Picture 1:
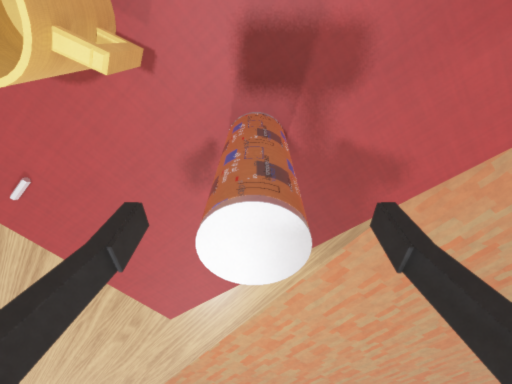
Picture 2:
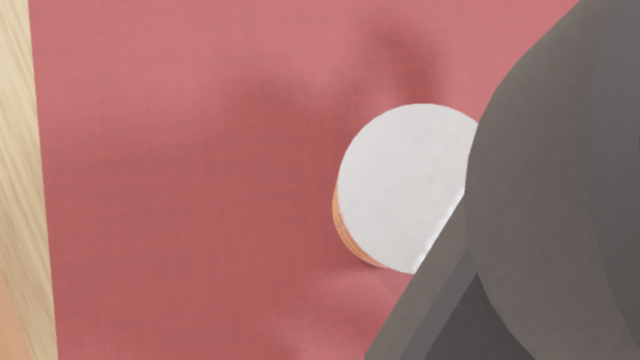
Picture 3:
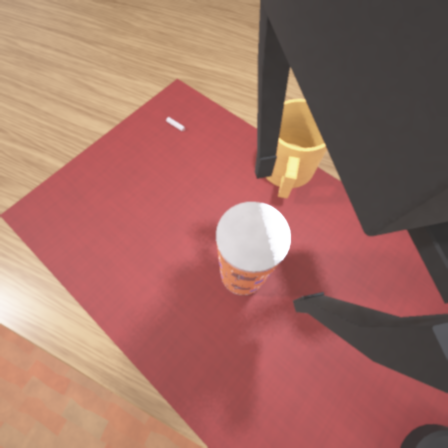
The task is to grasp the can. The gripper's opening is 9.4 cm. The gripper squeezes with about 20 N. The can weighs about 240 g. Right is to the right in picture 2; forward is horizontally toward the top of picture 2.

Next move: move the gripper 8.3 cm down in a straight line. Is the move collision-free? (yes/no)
yes
